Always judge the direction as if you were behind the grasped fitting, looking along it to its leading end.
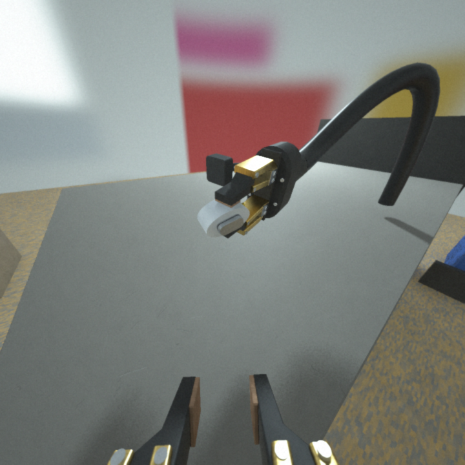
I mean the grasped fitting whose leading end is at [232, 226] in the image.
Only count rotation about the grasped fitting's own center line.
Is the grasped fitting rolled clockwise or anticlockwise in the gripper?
Clockwise
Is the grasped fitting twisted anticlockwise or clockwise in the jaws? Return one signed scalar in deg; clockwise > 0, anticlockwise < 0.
16
